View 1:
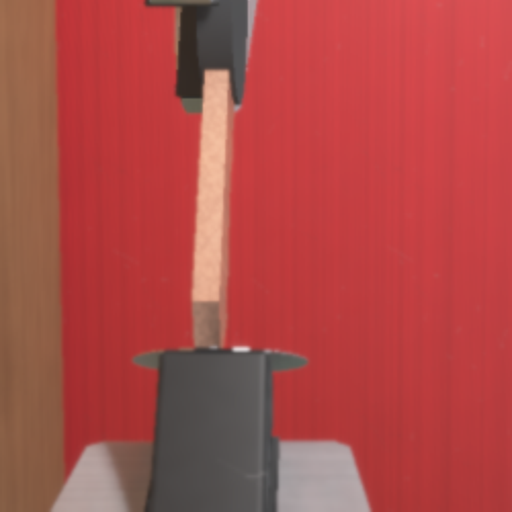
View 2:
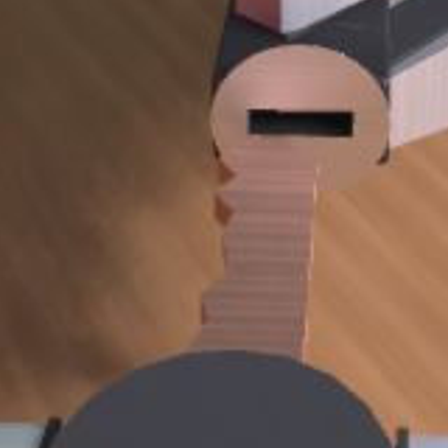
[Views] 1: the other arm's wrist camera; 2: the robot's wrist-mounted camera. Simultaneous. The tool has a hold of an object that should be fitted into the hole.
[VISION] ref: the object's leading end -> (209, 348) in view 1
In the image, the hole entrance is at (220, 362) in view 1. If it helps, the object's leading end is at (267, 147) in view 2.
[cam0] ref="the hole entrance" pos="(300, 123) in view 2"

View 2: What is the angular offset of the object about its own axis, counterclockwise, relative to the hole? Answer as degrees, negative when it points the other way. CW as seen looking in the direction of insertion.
-1
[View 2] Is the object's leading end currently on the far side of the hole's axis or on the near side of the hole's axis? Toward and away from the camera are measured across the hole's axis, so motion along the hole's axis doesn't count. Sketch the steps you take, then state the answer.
View 2: leading end at (267, 147), hole at (300, 123)
View 1: leading end at (209, 348), hole at (220, 362)
Let g be the gap along the axis, d the offset away from view 2's camera, and s the offset to the right in view 2
s ≈ -2.4 mm
In view 2 it looks 2.0 mm out along the axis: 0.56 g + 0.83 d + 0.02 s = 2.0
In view 1 it looks 1.1 mm out along the axis: 0.99 g - 0.03 d + 0.13 s = 1.1
Solving: g = 1.5 mm, d = 1.5 mm
=> far side
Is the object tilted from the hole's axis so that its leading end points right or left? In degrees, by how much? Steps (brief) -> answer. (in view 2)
Leading end at (267, 147)
20 mm back along its center line: (241, 338)
If it were straight, that would be at (241, 338)
The difference has a component of 0.0 px left
At about 16.17 px/mm, that's 0.0 / 16.17 = 0.0 mm
Its tail end leans asin(0.0 / 20) = 0° that way
=> 0 deg
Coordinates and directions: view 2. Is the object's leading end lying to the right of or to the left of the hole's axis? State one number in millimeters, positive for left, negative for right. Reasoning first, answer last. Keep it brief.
Leading end at (267, 147), hole at (300, 123)
Gap along the axis ≈ 1.5 mm
Pushed straight in, it lands at (268, 135)
Its miss has a component of 30.3 px left
Scale that way ≈ 12.89 px/mm
Offset = 30.3 / 12.89 = 2.4 mm
=> 2.4
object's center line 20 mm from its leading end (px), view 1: (219, 122)
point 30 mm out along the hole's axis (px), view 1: (234, 28)
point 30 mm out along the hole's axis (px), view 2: (270, 435)
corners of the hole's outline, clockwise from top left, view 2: (247, 108), (353, 110), (353, 137), (248, 135)
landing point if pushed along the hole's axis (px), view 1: (208, 366)
